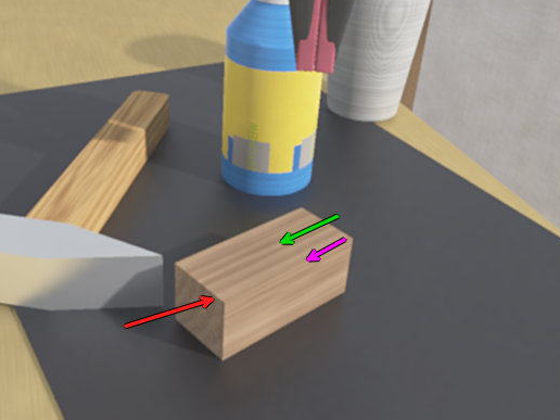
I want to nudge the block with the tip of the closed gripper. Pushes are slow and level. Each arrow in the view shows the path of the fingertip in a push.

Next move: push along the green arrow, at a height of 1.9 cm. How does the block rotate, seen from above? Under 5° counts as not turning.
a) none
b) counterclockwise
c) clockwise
b
